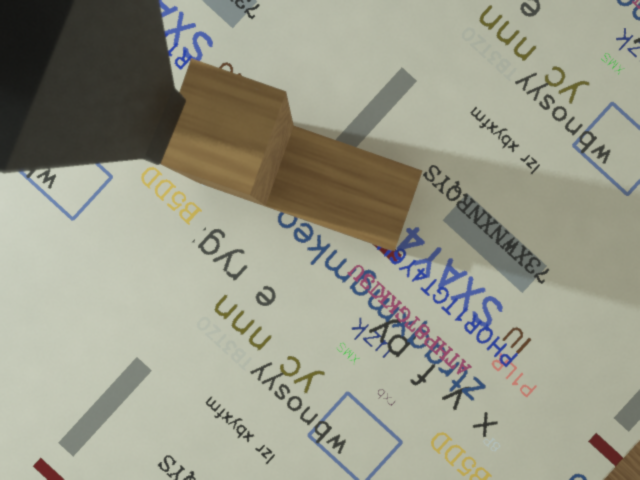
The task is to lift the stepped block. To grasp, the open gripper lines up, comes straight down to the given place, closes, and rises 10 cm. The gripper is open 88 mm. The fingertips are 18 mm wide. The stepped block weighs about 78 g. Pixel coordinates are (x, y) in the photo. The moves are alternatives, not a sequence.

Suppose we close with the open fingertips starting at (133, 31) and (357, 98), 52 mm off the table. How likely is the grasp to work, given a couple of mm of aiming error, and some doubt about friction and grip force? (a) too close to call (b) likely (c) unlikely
a

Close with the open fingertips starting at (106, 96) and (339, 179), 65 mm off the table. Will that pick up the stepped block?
Yes

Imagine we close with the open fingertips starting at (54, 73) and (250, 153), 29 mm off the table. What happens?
A finger hits the stepped block on the way in.

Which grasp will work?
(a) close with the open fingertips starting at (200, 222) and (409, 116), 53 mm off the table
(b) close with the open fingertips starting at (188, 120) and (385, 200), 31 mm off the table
(b)

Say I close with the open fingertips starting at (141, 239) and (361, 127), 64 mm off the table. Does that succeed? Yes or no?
No

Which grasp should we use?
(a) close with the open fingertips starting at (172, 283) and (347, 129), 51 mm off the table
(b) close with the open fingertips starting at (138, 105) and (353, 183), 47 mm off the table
(b)
